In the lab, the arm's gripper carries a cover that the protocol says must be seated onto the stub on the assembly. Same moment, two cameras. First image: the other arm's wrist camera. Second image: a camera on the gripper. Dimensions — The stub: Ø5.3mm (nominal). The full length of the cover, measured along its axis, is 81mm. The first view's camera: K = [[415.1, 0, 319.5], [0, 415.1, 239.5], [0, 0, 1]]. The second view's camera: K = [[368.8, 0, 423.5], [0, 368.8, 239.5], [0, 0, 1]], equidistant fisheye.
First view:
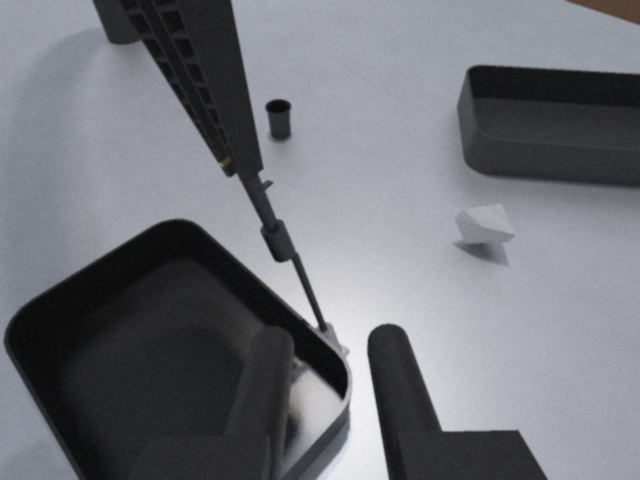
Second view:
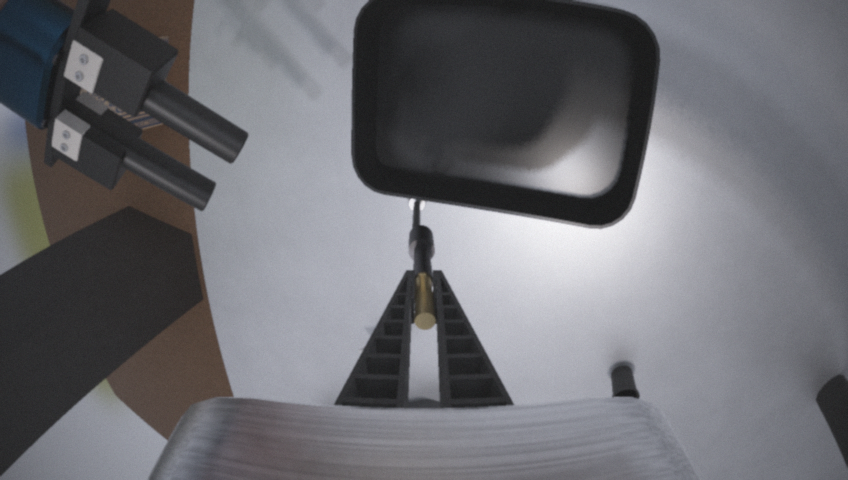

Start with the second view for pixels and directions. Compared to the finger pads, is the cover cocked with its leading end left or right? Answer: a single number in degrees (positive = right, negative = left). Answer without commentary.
-1
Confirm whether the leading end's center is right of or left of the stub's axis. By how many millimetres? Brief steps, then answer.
Leading end at (420, 236), stub at (415, 240)
Gap along the axis ≈ 2.7 mm
Pushed straight on, it lands at (420, 234)
Its miss has a component of 4.9 px right
Scale that way ≈ 1.79 px/mm
Offset = 4.9 / 1.79 = 2.7 mm
So: right, 2.7 mm
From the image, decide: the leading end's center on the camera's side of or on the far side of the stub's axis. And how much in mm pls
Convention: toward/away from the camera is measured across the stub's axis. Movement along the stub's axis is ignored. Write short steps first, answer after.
The second view: leading end at (420, 236), stub at (415, 240)
The first view: leading end at (284, 254), stub at (294, 255)
Let g be the gap along the axis, d the offset away from the second view's camera, and s the offset to the right in the second view
s ≈ 2.8 mm
In the second view it looks -2.7 mm out along the axis: 0.4 g + 0.92 d - 0.02 s = -2.7
In the first view it looks 2.3 mm out along the axis: 0.77 g + 0.31 d + 0.55 s = 2.3
Solving: g = 2.6 mm, d = -4.0 mm
So: camera's side, 4.0 mm
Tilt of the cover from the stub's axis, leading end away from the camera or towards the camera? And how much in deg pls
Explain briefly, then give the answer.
If it were straight, the cover would be seen about 23° from end-on
It's seen about 22° from end-on
Its back end leans 23 - 22 = 1° towards the camera, so its leading end points away from the camera
So: away, 1°
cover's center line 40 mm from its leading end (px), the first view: (258, 196)
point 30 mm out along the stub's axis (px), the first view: (277, 213)
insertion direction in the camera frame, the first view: [0.25, 0.74, 0.62]
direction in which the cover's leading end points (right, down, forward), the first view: [0.27, 0.74, 0.62]
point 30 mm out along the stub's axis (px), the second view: (415, 265)
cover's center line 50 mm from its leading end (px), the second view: (423, 279)
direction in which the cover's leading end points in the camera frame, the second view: [-0.03, -0.38, 0.92]
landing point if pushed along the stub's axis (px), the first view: (286, 258)
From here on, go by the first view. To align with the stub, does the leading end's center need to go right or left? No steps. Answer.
right
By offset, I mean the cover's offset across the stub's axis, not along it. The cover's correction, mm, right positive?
4.8 mm
